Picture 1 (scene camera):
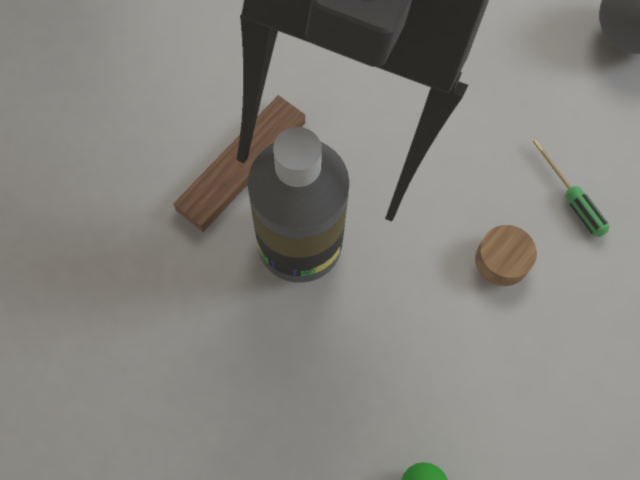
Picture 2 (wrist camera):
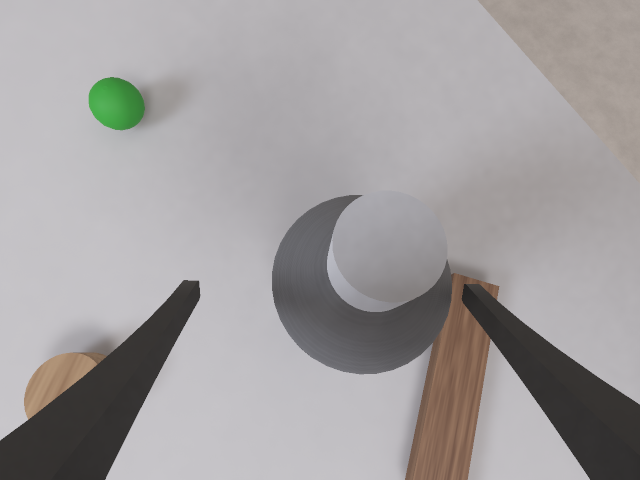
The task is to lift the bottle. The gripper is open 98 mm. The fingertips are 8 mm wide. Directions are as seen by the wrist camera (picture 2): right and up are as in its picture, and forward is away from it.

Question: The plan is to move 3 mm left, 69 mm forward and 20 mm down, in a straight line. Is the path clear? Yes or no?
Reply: Yes

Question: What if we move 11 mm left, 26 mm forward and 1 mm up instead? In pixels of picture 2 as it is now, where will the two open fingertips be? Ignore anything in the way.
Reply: (192, 279) and (416, 282)

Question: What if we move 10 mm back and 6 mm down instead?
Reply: (190, 307) and (473, 311)

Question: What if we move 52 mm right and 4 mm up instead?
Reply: (340, 276) and (600, 279)

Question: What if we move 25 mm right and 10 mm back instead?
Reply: (264, 291) and (544, 295)
